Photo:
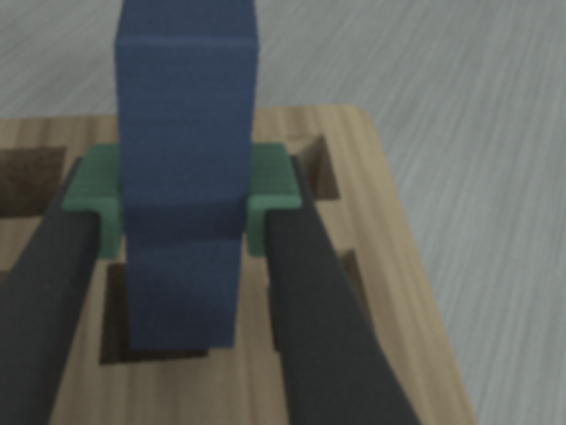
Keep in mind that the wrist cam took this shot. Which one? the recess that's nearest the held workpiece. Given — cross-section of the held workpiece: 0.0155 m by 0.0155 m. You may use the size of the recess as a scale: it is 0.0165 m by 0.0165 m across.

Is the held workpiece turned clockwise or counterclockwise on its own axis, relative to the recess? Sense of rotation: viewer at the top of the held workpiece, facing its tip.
Clockwise
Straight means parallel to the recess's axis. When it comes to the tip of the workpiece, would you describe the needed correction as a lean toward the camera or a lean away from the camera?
Away
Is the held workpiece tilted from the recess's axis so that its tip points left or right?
Left
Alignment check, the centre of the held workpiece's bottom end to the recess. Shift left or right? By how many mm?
Left, 4.7 mm
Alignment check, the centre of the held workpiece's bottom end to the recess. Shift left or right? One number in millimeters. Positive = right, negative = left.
-4.7
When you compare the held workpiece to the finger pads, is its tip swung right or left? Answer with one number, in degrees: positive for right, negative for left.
-2
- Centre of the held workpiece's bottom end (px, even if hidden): x=184, y=303
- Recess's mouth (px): x=154, y=307
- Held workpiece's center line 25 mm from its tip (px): x=186, y=197
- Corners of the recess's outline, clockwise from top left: x=107, y=263, x=203, y=257, x=208, y=357, x=98, y=366
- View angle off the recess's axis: 30°
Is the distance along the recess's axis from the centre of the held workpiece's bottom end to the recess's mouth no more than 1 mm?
Yes
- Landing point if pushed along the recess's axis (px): x=184, y=305
